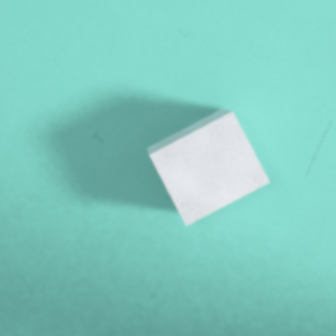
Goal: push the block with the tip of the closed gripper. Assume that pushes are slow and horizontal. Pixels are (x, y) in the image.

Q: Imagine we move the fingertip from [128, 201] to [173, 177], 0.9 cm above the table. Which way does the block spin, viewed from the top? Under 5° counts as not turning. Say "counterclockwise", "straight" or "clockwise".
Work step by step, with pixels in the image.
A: In the image, it goes mostly right.
The center of mass is at [205, 164].
The push's line passes through the center of mass.
Pushing right, through the center of mass, slides it with almost no turn.
Answer: straight
